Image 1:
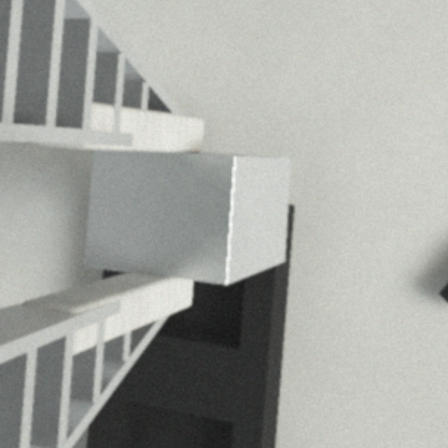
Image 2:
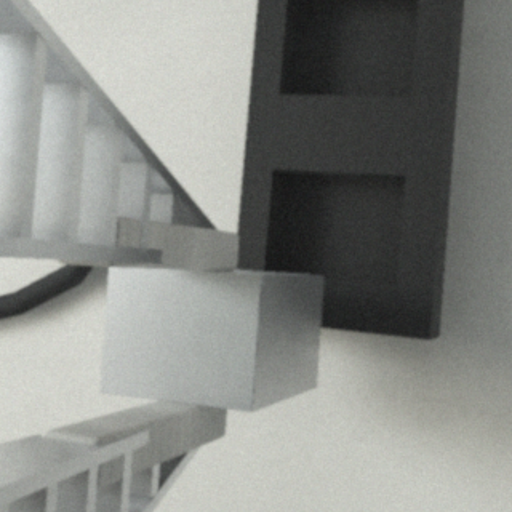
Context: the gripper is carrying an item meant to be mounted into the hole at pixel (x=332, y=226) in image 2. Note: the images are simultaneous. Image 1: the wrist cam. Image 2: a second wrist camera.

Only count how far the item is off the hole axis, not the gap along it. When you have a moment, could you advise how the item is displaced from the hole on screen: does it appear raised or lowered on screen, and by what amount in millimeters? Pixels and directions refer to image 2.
Lowered, 18 mm
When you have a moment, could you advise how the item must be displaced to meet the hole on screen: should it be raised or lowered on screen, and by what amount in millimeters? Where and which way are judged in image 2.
Raised, 18 mm
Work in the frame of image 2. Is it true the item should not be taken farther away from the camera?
Yes
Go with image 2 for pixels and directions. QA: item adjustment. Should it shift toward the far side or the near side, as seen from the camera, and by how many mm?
Near side, 12 mm
